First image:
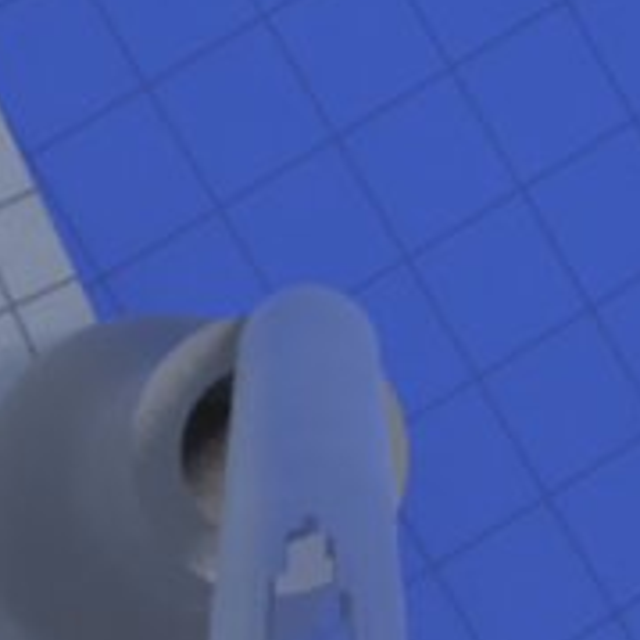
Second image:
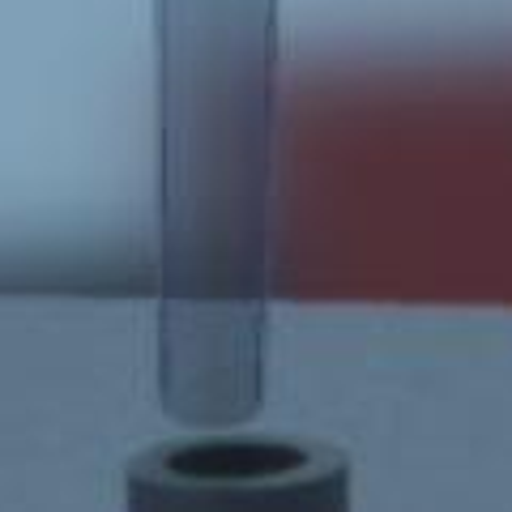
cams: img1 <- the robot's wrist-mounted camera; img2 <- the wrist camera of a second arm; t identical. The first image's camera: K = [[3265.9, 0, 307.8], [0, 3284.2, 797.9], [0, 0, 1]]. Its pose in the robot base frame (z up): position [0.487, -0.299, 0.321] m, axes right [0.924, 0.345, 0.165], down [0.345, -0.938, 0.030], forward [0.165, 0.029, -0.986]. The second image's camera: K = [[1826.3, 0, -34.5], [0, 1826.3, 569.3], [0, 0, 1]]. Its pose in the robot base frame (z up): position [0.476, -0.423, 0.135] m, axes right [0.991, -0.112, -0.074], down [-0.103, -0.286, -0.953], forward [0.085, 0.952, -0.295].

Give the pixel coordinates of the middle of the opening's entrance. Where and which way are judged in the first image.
(270, 453)

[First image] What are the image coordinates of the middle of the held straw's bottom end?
(308, 354)

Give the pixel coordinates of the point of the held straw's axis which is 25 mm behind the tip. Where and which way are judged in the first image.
(308, 438)

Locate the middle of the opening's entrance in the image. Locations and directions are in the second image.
(235, 460)

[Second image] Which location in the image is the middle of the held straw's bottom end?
(211, 400)

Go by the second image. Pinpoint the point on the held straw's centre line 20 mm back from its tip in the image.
(213, 198)

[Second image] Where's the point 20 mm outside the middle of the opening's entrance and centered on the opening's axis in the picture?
(228, 230)

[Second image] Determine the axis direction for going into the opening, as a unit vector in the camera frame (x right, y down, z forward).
[0.07, 0.95, 0.30]

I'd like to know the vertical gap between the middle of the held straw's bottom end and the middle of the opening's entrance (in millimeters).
4

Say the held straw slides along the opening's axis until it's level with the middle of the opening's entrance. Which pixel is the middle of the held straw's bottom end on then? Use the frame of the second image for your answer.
(213, 443)

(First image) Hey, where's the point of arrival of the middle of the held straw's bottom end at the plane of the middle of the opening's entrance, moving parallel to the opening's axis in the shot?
(298, 360)

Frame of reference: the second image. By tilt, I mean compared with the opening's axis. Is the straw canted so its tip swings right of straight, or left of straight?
Left

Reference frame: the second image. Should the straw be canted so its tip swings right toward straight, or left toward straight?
Right

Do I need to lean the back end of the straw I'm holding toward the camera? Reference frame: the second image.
No.

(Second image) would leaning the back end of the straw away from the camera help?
yes

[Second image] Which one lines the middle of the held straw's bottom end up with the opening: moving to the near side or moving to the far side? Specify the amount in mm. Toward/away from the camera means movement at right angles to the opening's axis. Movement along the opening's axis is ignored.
6 mm to the near side

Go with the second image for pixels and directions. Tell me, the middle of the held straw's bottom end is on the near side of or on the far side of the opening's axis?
Far side

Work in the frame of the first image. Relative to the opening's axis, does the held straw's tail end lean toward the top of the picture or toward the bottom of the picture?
Down
